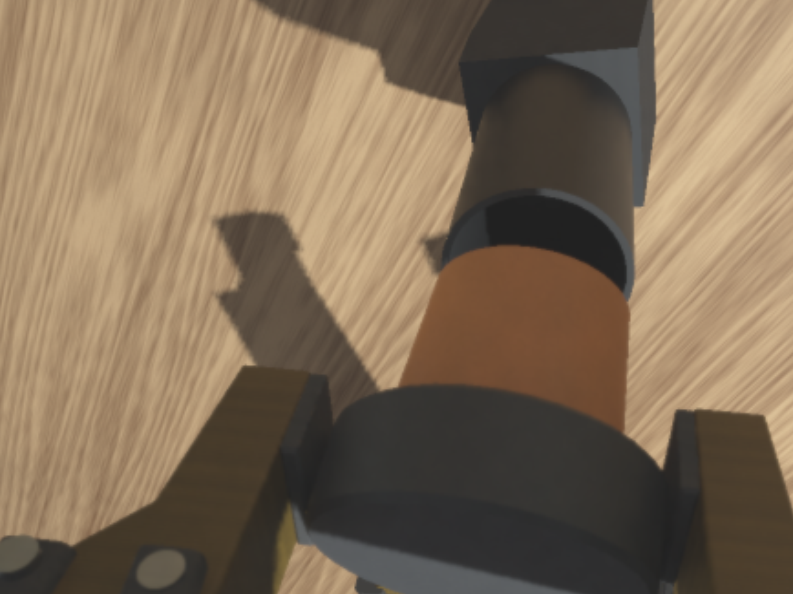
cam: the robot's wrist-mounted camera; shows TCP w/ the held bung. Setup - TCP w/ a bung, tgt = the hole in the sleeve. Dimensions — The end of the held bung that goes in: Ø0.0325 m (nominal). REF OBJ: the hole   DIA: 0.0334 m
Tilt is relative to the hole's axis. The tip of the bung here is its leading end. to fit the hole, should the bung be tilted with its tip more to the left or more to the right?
left
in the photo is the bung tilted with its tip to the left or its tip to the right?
right
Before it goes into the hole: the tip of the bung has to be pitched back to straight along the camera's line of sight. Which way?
Away from the lens
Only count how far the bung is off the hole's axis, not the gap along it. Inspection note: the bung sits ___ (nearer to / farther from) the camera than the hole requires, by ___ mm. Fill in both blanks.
Nearer to, 13.4 mm
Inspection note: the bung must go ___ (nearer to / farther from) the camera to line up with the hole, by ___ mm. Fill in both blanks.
Farther from, 13.4 mm
